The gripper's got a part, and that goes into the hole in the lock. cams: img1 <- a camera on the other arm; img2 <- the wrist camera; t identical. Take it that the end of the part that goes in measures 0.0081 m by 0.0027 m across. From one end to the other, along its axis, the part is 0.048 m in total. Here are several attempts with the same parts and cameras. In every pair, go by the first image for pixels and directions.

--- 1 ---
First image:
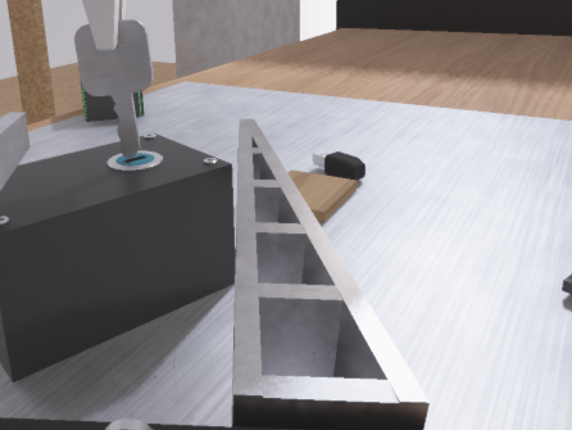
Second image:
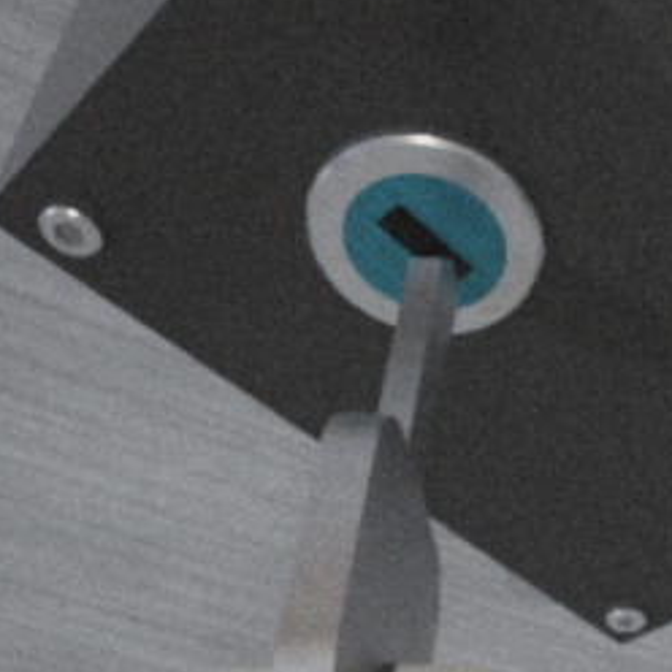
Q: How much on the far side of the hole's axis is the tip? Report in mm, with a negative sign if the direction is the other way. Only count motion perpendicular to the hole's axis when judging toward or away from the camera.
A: -0.8
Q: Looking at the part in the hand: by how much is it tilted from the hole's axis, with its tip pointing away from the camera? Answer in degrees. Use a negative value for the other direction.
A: -4
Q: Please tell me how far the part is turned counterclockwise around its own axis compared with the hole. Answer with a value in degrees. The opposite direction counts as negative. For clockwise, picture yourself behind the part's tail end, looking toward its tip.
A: -39
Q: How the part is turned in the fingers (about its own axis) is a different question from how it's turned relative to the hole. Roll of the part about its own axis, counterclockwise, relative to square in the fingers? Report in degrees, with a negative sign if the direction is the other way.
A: 0
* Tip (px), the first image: [130, 157]
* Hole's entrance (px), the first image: [135, 159]
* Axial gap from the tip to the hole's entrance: 1.2 mm

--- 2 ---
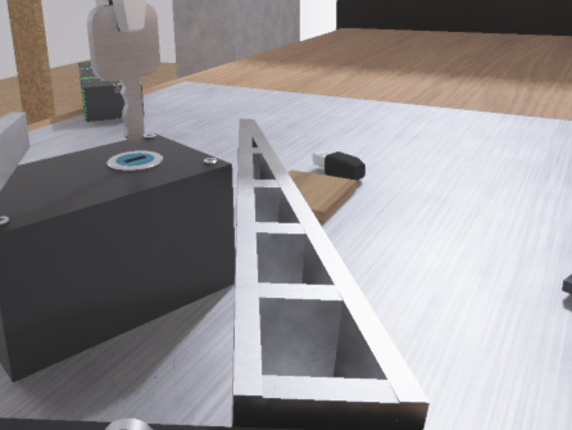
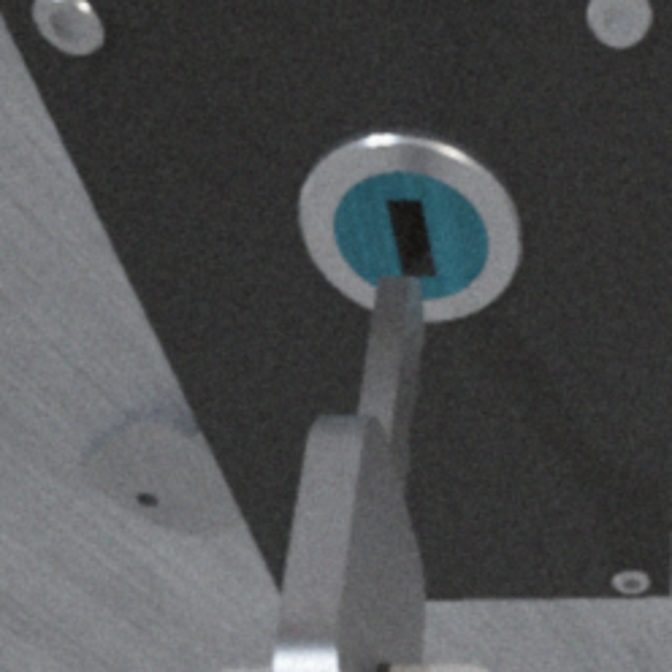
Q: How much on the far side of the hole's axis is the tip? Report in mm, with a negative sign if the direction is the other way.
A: 0.0
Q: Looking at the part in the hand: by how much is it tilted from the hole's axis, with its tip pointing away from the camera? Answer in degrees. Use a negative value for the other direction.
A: 0
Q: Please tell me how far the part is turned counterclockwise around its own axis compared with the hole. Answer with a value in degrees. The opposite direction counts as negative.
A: 0
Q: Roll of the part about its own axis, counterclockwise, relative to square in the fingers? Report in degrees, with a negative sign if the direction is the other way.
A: 0
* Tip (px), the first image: [133, 141]
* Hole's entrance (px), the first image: [135, 159]
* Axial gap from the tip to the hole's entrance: 6.7 mm

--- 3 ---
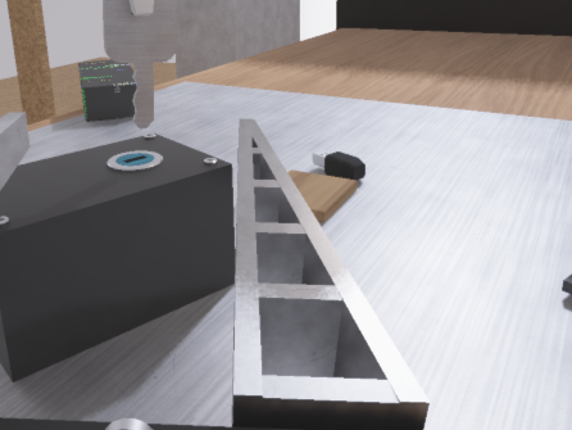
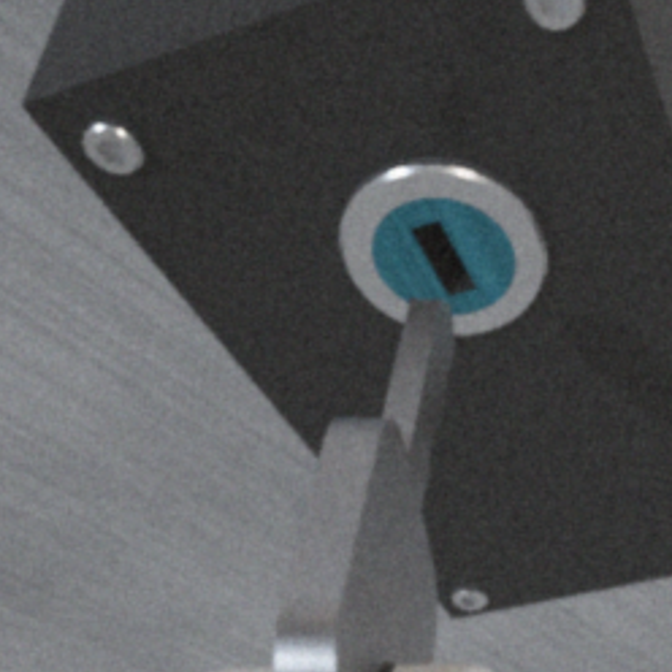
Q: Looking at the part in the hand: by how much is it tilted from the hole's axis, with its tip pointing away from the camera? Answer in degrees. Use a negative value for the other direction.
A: -4
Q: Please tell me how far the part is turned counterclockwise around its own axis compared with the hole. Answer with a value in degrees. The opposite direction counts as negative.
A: -17
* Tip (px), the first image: [142, 127]
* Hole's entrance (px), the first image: [135, 159]
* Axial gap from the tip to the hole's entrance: 11.7 mm
